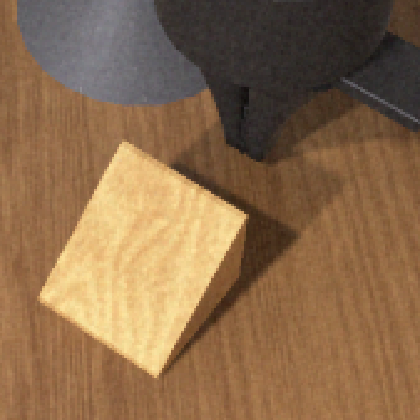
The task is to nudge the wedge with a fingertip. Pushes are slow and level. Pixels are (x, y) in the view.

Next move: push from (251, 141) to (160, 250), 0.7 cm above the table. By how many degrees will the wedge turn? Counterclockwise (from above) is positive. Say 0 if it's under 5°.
0
